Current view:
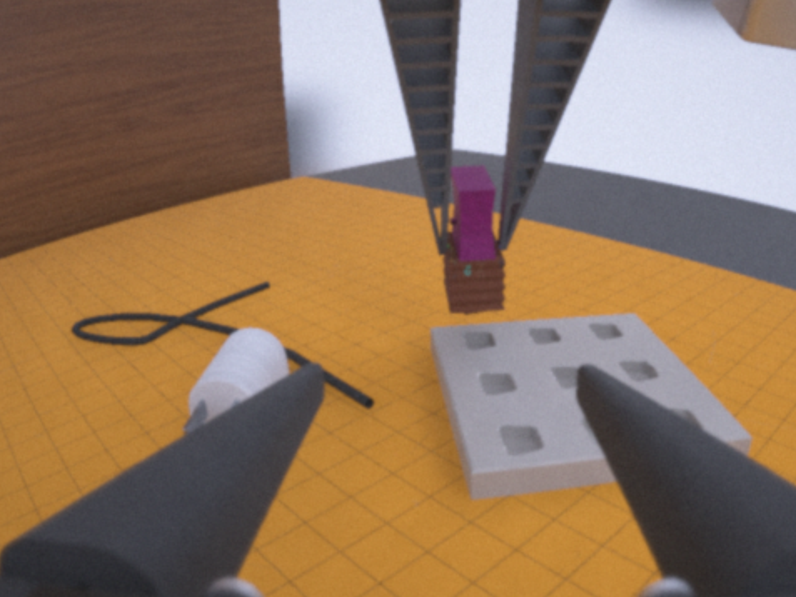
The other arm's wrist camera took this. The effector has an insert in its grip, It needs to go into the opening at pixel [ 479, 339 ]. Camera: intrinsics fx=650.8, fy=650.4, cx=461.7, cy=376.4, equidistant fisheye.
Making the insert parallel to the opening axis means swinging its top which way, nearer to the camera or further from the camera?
Further

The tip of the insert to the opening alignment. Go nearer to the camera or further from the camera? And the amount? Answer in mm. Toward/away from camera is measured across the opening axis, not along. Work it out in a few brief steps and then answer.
Tip at (473, 305), opening at (479, 339)
Gap along the axis ≈ 11.7 mm
Pushed straight in, it lands at (473, 330)
Its miss has a component of 9.5 px further from the camera
Scale that way ≈ 0.96 px/mm
Offset = 9.5 / 0.96 = 9.9 mm
Answer: Nearer, 9.9 mm
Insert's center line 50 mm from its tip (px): (472, 196)
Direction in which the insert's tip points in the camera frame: [0.02, 0.82, 0.58]
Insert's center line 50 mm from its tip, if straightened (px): (472, 192)
